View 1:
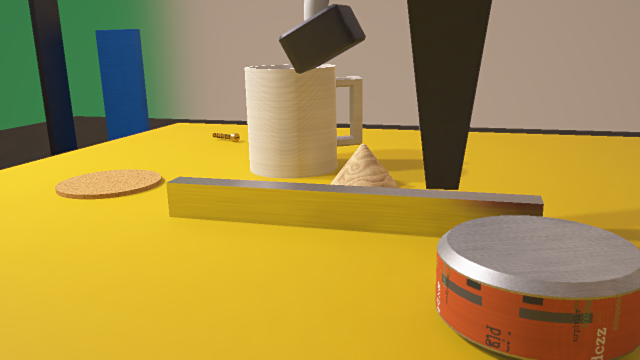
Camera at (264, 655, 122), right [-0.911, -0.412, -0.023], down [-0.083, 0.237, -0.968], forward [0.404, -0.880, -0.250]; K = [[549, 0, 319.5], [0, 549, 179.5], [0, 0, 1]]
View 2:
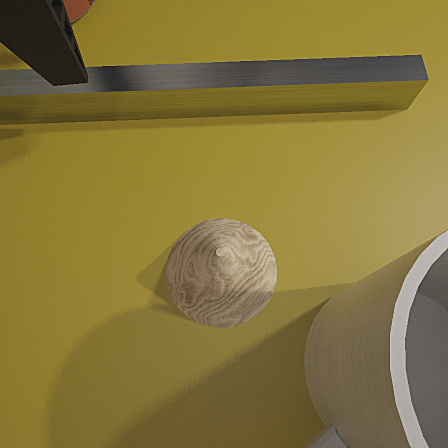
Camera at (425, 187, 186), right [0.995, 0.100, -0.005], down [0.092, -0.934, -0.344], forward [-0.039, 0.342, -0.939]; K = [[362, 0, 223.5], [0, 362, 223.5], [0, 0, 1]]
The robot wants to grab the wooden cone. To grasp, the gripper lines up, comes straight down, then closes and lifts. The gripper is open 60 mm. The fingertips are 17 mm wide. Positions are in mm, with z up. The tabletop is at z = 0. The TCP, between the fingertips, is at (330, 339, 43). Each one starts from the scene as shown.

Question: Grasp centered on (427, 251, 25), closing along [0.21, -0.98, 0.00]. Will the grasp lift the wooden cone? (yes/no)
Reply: no

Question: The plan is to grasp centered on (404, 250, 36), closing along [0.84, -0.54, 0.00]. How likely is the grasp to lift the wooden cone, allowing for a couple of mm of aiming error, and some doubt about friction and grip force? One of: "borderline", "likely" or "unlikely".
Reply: borderline
